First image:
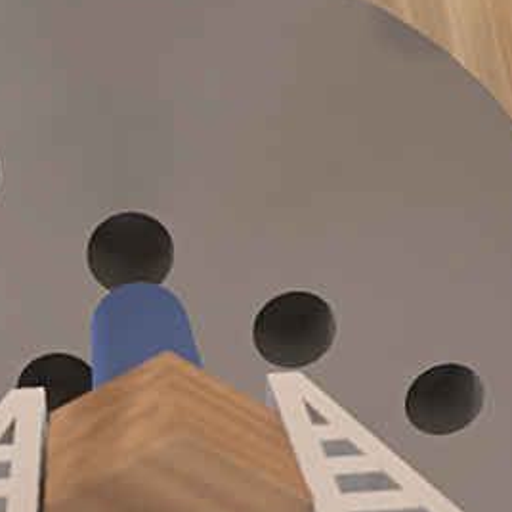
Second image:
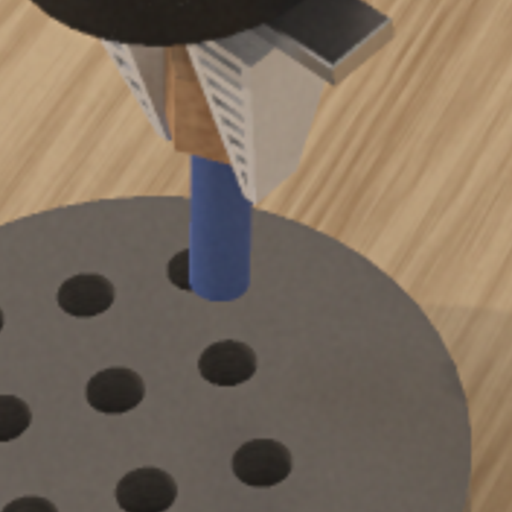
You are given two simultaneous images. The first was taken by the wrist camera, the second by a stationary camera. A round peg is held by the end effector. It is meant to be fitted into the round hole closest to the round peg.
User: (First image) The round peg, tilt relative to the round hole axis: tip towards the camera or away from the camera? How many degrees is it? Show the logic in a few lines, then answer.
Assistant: If it were straight, the round peg would be seen about 25° from end-on
It's seen about 19° from end-on
Its tail end leans 25 - 19 = 6° towards the camera, so its tip points away from the camera
=> 6 deg away

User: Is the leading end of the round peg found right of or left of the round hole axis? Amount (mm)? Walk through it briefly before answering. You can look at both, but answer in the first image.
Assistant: Tip at (139, 328), round hole at (130, 254)
Gap along the axis ≈ 29.8 mm
Pushed straight in, it lands at (130, 254)
Its miss has a component of 0.2 px left
Scale that way ≈ 5.97 px/mm
Offset = 0.2 / 5.97 = 0.0 mm
=> 0.0 mm
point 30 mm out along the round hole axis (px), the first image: (140, 328)
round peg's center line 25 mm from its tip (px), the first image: (150, 391)
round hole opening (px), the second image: (227, 363)
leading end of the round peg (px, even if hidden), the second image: (219, 282)
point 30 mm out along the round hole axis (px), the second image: (219, 281)
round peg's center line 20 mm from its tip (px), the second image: (220, 220)
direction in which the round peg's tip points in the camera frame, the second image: [-0.06, 0.68, 0.73]
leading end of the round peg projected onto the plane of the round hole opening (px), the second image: (227, 363)

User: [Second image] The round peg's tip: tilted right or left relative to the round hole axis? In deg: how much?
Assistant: 5 deg left

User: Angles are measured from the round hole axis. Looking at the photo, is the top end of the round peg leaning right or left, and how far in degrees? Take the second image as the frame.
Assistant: Right, 5°
